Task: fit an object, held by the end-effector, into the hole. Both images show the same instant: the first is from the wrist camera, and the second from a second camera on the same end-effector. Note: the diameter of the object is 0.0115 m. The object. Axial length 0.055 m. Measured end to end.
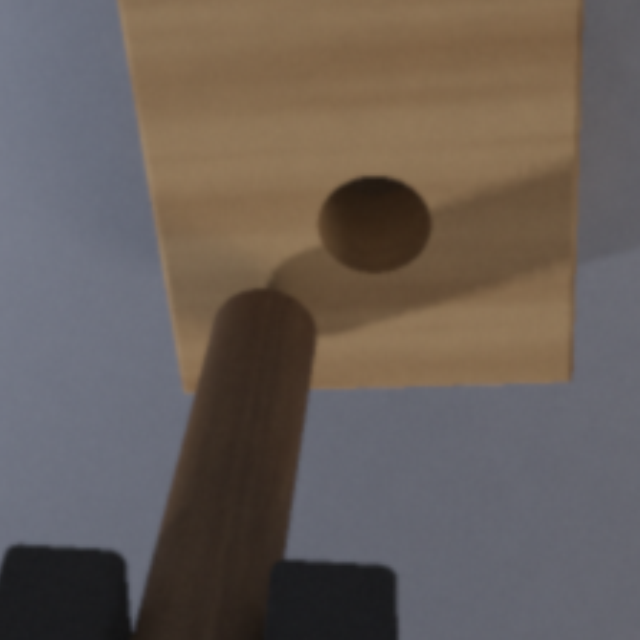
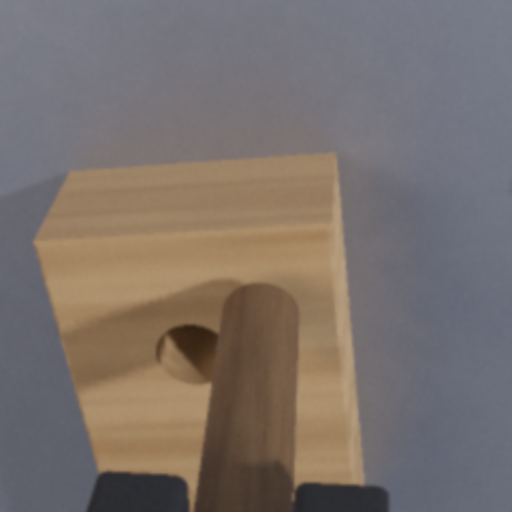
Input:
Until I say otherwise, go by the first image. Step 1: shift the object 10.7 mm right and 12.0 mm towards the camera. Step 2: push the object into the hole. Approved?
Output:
No. Tilt the object's back end 2° right, pivoting on its leading end. Then make that move, and slide it straight in.
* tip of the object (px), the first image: (265, 332)
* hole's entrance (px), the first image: (374, 225)
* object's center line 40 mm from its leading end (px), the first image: (210, 602)
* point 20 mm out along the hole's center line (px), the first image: (371, 334)
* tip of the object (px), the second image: (260, 314)
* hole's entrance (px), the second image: (193, 355)
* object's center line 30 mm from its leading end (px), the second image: (248, 455)
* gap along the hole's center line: 4.4 mm
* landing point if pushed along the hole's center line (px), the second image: (263, 298)
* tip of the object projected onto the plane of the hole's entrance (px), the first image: (268, 309)
